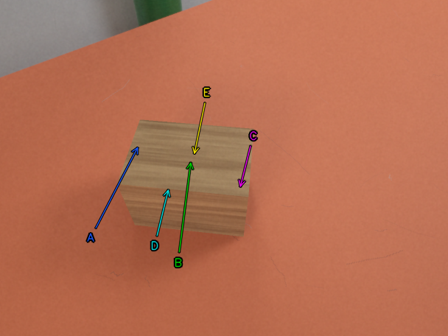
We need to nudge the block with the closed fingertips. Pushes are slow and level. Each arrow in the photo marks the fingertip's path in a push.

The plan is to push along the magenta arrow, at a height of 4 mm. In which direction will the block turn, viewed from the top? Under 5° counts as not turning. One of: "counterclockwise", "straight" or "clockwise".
clockwise
